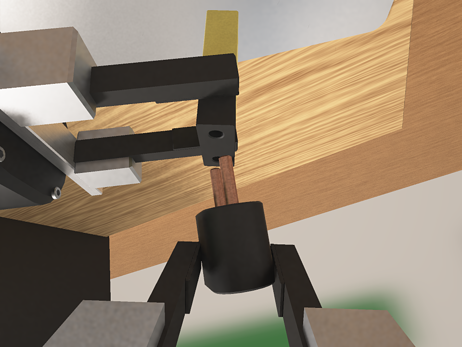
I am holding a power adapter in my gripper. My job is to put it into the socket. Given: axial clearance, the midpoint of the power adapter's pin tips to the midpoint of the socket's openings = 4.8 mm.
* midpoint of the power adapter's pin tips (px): x=219, y=163
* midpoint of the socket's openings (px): x=217, y=148
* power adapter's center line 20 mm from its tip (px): x=227, y=217
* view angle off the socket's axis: 62 deg
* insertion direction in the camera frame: [0.03, -0.91, 0.41]
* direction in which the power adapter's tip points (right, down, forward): [-0.16, -0.97, 0.18]
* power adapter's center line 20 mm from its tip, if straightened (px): x=216, y=216
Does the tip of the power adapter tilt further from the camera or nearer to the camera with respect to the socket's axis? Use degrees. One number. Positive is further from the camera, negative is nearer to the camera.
-13
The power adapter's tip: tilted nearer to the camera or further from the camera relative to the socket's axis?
nearer
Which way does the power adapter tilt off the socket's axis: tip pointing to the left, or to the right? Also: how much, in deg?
12 deg left
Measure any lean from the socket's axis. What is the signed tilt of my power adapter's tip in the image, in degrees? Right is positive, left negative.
-12°
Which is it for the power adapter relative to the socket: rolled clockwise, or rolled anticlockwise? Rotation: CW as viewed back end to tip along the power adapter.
clockwise
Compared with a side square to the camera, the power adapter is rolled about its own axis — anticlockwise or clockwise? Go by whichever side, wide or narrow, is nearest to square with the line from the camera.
clockwise
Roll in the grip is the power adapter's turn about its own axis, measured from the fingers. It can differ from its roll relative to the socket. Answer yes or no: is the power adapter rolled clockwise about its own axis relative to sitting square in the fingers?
yes
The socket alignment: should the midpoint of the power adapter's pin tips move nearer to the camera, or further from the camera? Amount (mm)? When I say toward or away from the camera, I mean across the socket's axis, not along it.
2.5 mm nearer
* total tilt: 17 deg
